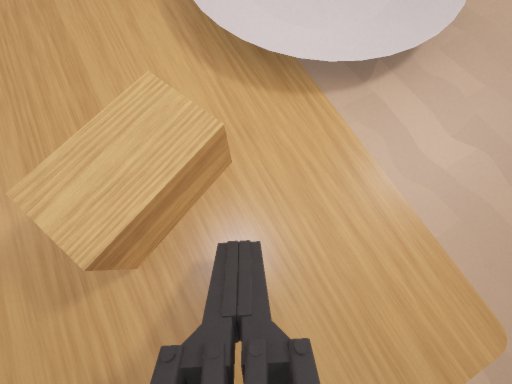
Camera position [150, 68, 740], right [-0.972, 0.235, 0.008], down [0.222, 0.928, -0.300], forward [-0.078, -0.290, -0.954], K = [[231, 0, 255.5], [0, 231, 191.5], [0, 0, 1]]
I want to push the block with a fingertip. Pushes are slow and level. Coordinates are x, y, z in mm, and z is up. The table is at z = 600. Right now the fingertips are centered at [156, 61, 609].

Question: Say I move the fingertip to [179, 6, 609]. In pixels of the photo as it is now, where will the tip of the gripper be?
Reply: [184, 171]

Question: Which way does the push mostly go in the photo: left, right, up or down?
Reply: up

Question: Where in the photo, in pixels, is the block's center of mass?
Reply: [142, 174]

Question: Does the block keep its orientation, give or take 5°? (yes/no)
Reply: no

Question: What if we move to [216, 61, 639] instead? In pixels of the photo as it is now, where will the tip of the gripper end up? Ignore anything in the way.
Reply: [90, 285]

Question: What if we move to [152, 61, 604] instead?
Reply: [248, 253]
